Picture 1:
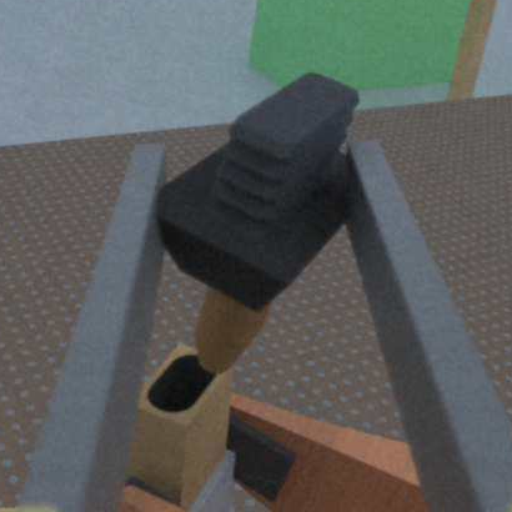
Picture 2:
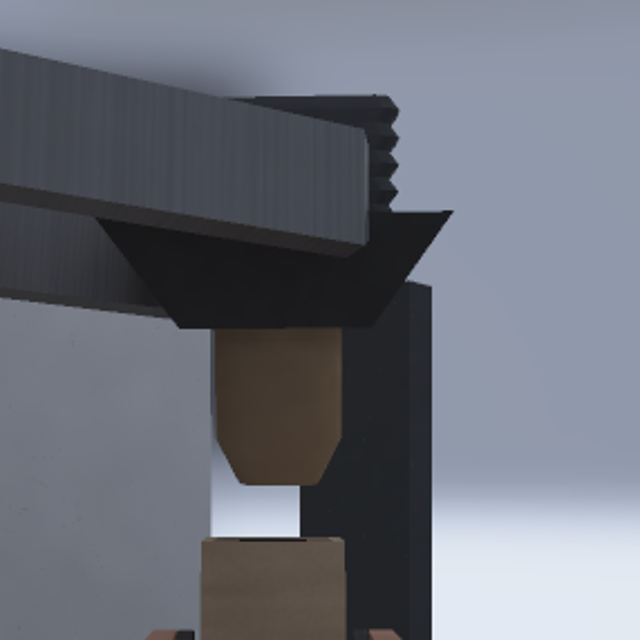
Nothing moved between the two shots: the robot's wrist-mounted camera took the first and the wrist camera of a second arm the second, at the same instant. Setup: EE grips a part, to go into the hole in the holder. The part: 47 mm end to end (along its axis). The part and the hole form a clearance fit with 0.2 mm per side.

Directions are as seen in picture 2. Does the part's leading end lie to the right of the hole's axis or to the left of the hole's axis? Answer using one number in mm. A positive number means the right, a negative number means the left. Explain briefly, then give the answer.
Tip at [278, 482], hole at [273, 539]
Gap along the axis ≈ 7.8 mm
Pushed straight in, it lands at [278, 541]
Its miss has a component of 5.7 px to the right
Scale that way ≈ 7.44 px/mm
Offset = 5.7 / 7.44 = 0.8 mm
=> 0.8
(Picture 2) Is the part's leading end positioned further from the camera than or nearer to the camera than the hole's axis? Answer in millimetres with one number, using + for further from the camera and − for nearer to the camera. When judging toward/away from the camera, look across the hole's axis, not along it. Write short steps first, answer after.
Picture 2: tip at [278, 482], hole at [273, 539]
Picture 1: tip at [221, 354], hole at [183, 382]
Let g be the gap along the axis, d the offset away from picture 2's camera, and s the offset to the right in picture 2
s ≈ 0.8 mm
In picture 2 it looks 7.5 mm out along the axis: 1.0 g + 0.05 d = 7.5
In picture 1 it looks 6.1 mm across the axis (right is positive): -0.91 d + 0.41 s = 6.1
Solving: g = 7.8 mm, d = -6.3 mm
=> -6.3
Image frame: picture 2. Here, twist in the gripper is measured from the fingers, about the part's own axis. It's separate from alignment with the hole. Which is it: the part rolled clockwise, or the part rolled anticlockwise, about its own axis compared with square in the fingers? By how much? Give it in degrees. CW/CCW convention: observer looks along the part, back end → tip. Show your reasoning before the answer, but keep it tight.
Across its tip, its midline runs from [239, 482] to [318, 482]
Square in the fingers, that would run from [242, 485] to [314, 479]
So it's rolled about 28° clockwise
=> clockwise, 28 degrees
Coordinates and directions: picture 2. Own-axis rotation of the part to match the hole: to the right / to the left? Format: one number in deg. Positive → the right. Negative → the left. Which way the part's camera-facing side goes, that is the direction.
3
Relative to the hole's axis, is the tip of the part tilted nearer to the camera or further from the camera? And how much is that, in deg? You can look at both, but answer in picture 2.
further, 11 degrees
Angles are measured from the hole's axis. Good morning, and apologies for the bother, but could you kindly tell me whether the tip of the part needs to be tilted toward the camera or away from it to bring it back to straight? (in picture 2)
Toward
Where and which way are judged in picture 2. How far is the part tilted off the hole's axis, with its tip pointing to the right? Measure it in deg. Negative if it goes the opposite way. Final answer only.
0
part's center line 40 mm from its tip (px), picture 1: [287, 149]
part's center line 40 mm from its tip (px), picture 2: [276, 166]
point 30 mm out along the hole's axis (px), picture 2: [273, 321]
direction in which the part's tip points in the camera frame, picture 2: [0.01, 0.99, 0.17]
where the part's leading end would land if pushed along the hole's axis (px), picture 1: [218, 391]
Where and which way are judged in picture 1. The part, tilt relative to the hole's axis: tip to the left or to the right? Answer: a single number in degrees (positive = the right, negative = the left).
-10
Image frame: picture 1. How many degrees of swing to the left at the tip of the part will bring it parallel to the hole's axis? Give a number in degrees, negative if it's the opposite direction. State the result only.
-10
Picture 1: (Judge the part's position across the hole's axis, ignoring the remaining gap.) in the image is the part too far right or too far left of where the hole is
too far right
